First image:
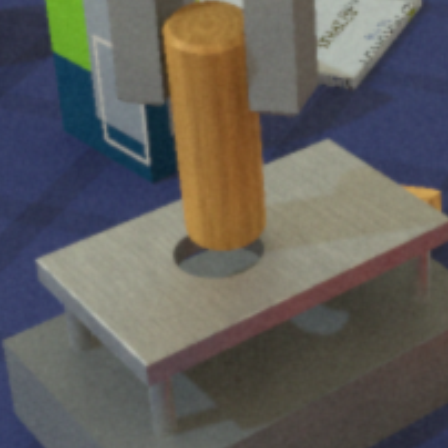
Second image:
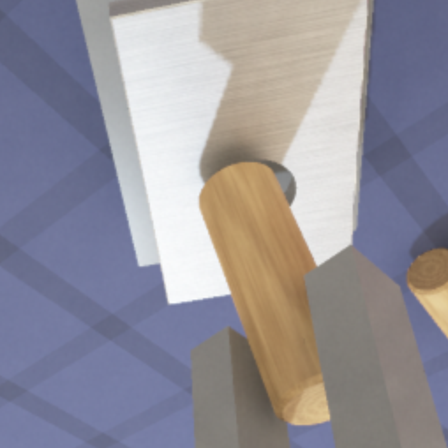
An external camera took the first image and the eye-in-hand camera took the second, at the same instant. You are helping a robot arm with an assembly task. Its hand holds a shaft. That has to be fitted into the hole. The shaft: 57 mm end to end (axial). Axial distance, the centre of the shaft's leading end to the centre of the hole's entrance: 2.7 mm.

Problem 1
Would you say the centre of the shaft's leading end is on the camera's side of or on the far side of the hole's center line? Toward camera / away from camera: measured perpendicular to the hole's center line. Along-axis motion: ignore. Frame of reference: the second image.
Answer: Camera's side
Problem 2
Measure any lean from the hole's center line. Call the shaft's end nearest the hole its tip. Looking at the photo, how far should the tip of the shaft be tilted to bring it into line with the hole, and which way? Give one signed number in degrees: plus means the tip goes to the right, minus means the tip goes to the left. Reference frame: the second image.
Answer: 7°
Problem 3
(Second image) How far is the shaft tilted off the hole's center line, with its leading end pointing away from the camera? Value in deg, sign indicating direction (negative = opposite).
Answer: -6
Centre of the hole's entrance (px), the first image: [218, 251]
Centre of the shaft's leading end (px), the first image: [226, 225]
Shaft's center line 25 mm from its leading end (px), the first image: [218, 141]
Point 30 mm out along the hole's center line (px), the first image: [209, 136]
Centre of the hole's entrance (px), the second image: [252, 195]
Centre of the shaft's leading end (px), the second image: [235, 190]
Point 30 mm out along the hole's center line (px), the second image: [275, 290]
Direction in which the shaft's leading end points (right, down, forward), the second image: [-0.21, -0.81, 0.55]
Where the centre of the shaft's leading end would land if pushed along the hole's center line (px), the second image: [234, 182]
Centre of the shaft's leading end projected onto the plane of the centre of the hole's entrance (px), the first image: [227, 235]
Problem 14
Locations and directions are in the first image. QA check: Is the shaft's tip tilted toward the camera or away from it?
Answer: The tip is tilted 10° away from the camera.
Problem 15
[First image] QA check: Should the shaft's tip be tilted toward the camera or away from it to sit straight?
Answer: The tip should be tilted 10° toward the camera.
